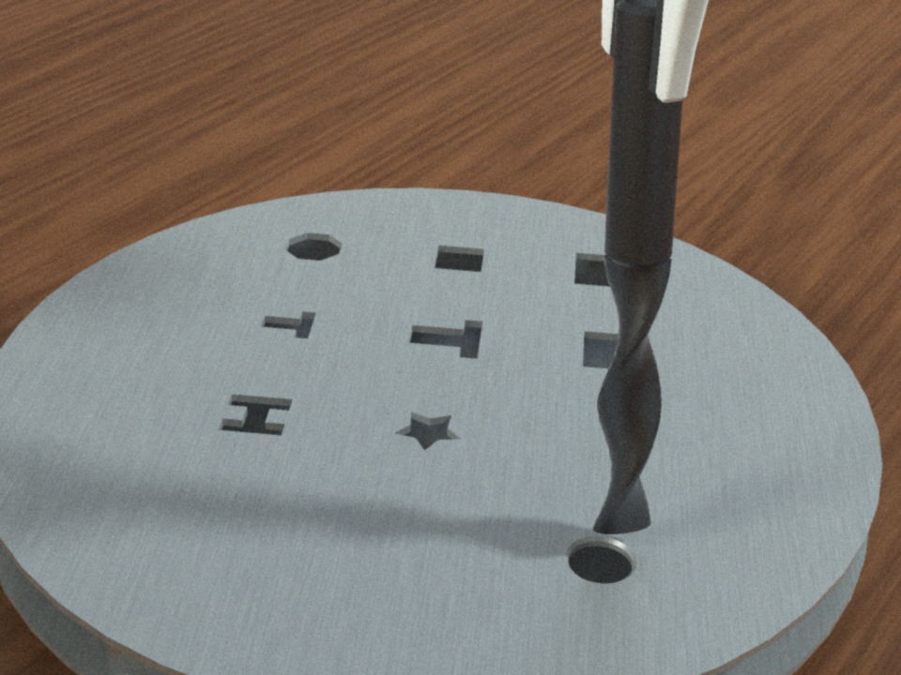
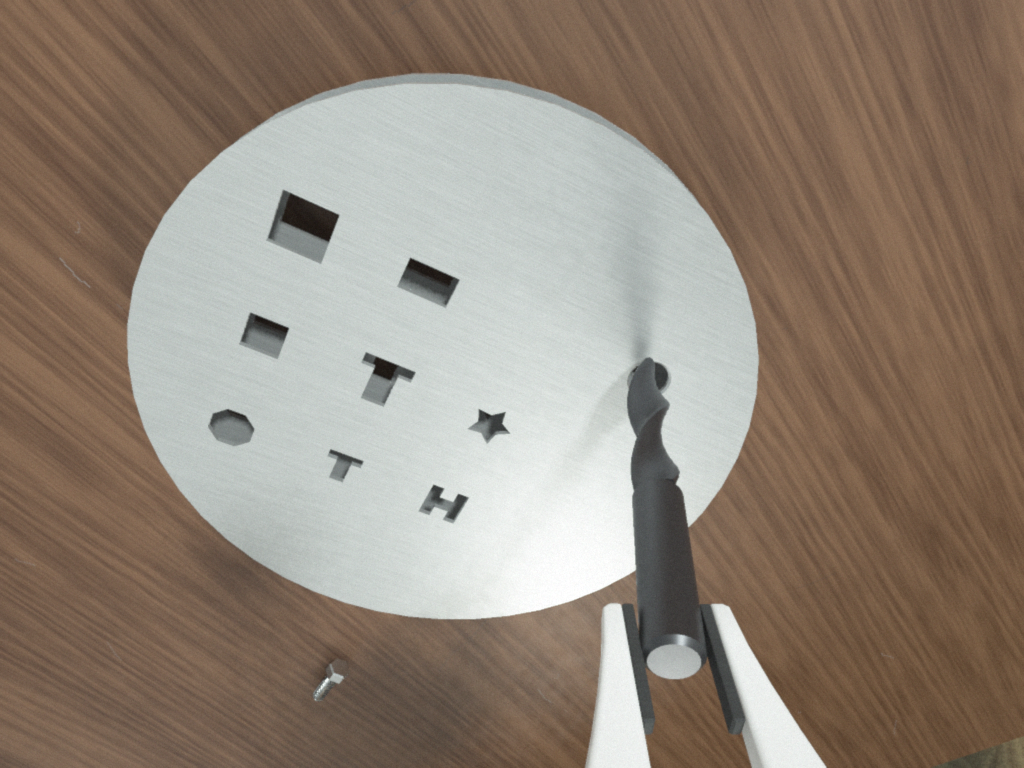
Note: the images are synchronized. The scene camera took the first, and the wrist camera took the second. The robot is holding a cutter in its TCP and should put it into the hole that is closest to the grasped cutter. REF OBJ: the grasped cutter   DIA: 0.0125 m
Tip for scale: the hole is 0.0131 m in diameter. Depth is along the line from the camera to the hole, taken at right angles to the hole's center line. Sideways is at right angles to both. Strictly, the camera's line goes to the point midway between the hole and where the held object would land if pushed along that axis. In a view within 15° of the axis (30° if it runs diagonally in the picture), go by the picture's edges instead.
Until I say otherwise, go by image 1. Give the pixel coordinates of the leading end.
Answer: [622, 525]
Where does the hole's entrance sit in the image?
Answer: [600, 559]
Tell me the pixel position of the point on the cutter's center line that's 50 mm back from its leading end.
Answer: [635, 301]
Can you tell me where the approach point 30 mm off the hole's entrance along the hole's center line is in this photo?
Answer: [615, 439]
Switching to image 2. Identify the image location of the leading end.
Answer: [645, 374]
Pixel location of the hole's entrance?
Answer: [649, 380]
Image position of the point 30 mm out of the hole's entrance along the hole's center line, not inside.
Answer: [667, 434]
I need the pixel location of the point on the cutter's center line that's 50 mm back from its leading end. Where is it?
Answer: [655, 473]
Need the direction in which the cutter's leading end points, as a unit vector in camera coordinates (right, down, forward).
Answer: [0.11, -0.52, 0.85]
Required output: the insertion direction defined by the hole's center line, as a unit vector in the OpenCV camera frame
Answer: [-0.01, -0.53, 0.85]
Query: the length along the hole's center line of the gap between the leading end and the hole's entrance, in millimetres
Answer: 5.2 mm
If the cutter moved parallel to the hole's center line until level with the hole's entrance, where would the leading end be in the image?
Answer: [642, 365]
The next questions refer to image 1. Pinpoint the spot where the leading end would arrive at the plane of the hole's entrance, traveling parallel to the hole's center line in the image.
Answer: [619, 545]
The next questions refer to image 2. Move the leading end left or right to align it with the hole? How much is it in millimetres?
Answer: Right, 0.5 mm
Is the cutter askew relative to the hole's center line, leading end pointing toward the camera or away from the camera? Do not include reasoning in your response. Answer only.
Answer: Away
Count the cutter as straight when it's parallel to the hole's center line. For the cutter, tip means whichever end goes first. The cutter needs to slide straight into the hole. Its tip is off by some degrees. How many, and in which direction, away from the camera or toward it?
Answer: 3 degrees, away from the camera.
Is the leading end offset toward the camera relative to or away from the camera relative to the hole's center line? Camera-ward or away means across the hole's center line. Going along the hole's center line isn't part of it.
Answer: Toward
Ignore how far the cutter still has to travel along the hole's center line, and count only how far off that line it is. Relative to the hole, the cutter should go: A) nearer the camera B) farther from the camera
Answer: B
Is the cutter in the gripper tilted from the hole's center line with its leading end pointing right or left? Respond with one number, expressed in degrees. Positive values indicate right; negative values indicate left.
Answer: 6
